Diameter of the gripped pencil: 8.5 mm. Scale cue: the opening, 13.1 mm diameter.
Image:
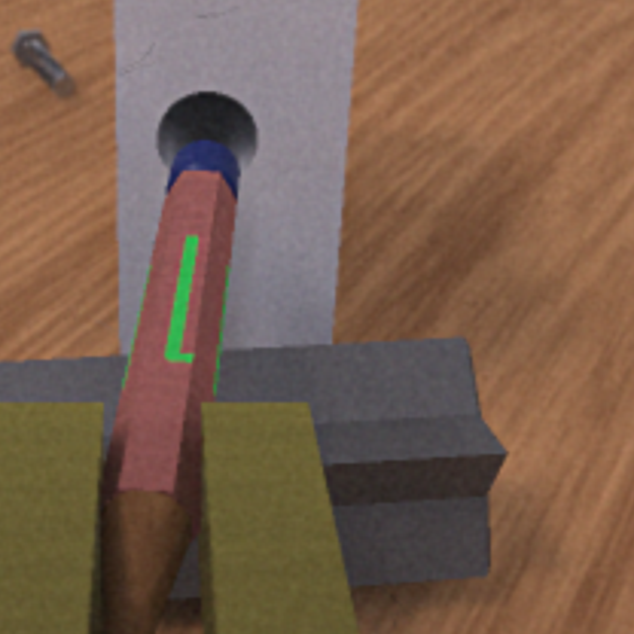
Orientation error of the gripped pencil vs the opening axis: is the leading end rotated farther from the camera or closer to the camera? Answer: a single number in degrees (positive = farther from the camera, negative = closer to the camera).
-2

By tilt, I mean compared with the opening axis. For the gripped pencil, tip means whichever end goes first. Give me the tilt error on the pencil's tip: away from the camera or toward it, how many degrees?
Toward the camera, 2°

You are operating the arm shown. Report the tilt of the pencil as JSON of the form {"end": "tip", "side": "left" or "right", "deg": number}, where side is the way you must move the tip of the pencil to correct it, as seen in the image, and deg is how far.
{"end": "tip", "side": "left", "deg": 3}

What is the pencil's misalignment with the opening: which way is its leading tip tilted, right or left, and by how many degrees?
Right, 3 degrees
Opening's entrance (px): (207, 140)
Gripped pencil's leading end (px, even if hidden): (206, 169)
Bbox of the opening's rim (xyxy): [157, 91, 258, 187]
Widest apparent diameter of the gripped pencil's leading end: 53 px
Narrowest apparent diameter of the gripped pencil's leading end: 48 px
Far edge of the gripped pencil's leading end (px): (205, 193)
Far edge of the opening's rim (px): (205, 187)
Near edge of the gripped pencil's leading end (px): (206, 145)
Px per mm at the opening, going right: 7.8
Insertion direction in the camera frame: [0.05, -0.48, 0.88]
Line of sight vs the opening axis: 21 degrees
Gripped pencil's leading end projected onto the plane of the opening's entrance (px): (207, 141)
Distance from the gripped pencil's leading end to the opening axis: 0.1 mm
